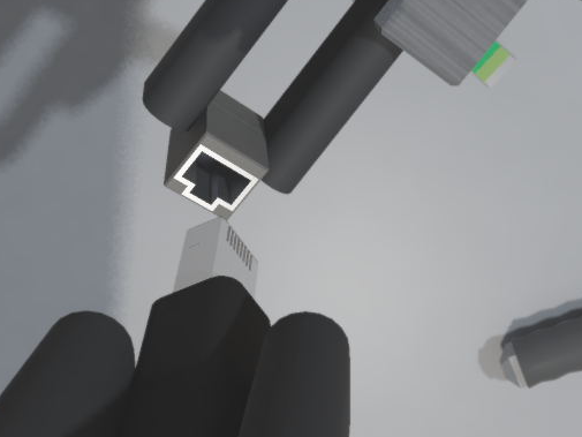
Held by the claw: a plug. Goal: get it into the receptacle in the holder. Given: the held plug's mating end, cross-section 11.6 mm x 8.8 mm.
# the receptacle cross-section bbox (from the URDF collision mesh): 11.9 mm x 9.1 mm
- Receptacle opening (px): x=216, y=178
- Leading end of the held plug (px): x=223, y=245
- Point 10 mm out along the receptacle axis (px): x=216, y=204
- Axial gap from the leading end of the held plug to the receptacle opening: 29 mm
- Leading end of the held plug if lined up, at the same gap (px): x=216, y=264
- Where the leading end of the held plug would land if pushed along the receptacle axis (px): x=222, y=161
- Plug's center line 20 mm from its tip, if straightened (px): x=224, y=325
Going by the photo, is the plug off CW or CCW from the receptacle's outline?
It's off 24° CW.
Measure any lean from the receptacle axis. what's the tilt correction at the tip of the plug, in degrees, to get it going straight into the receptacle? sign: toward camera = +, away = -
-8°
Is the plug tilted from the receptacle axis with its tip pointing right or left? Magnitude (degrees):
7° right
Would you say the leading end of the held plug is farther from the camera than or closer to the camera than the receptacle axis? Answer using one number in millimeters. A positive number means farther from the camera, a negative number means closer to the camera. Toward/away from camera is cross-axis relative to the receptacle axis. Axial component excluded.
-4
